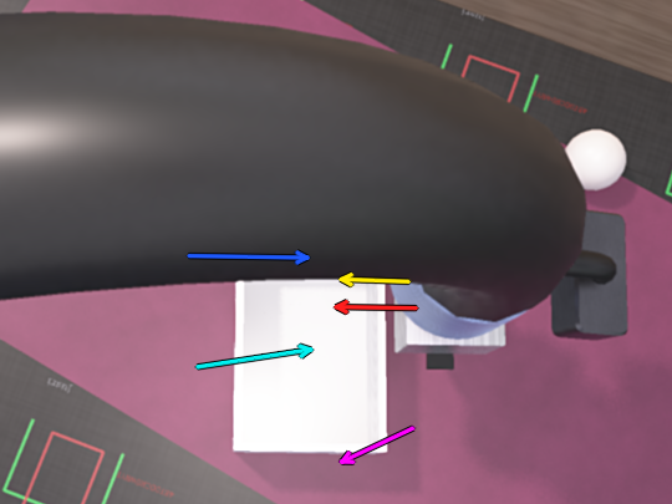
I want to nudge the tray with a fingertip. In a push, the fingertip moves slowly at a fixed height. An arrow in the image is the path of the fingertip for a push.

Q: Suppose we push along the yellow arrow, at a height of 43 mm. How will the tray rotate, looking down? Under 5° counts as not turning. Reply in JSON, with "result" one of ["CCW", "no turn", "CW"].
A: {"result": "CCW"}
